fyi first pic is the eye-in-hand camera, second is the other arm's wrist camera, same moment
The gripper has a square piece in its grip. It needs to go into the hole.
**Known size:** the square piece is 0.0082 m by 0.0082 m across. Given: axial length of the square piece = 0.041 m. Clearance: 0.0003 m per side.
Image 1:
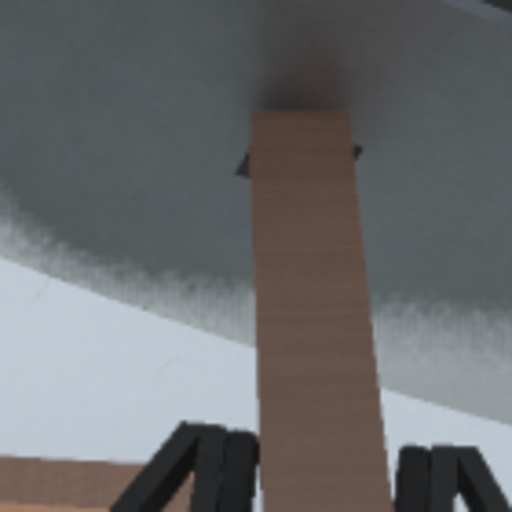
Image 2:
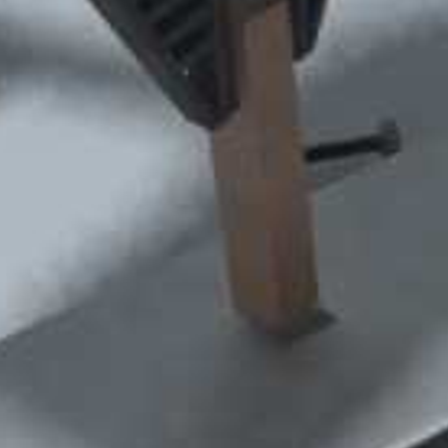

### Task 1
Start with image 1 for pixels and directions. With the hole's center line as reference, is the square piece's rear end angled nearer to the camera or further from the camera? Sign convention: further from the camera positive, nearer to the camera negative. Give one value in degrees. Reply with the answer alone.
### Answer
-4
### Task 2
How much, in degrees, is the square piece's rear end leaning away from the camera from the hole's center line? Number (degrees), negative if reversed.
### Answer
-4
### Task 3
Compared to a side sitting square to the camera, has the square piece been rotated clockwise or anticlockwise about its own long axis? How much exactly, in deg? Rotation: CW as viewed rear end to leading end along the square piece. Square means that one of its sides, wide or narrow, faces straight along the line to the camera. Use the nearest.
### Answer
clockwise, 4 degrees
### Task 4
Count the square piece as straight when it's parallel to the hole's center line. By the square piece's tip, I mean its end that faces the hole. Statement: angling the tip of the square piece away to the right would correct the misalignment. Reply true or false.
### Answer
true
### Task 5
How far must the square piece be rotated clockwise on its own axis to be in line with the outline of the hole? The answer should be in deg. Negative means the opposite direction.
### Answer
22
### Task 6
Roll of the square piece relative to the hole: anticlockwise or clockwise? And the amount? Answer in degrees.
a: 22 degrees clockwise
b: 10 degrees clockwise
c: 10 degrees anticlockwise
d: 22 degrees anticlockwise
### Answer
d
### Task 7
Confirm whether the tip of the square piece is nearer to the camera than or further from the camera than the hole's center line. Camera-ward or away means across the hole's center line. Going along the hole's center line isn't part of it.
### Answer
nearer
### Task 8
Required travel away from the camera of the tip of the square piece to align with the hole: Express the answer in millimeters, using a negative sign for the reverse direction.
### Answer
2.8
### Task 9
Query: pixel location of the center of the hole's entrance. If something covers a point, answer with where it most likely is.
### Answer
[298, 161]
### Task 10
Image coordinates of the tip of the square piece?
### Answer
[298, 147]
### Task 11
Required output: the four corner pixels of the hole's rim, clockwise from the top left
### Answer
[270, 112], [365, 148], [324, 206], [234, 173]
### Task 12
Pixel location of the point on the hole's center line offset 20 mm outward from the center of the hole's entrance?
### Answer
[271, 347]
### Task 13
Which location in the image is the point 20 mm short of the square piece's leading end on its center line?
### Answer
[310, 329]
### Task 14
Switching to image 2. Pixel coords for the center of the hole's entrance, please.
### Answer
[293, 318]
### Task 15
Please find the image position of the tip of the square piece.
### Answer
[276, 305]
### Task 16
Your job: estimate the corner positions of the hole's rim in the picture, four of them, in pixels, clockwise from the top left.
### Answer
[249, 315], [305, 288], [338, 321], [281, 349]
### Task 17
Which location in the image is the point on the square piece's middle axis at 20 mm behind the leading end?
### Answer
[259, 168]
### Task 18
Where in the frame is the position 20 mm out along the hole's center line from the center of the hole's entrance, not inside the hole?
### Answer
[270, 195]
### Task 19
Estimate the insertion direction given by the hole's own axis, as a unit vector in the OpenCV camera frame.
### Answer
[0.11, 0.64, 0.76]
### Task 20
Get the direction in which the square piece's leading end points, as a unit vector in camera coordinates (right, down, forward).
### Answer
[0.07, 0.75, 0.66]
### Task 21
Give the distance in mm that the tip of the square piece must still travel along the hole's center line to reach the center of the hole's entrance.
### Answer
1.0 mm
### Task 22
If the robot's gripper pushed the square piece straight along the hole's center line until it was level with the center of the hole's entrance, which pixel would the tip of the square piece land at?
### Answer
[277, 311]
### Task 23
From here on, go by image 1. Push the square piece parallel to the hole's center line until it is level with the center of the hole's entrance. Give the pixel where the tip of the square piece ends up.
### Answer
[299, 139]
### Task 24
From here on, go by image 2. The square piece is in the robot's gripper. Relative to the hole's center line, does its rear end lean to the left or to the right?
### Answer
right
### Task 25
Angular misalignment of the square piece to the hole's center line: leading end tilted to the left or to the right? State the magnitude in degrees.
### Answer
left, 4 degrees
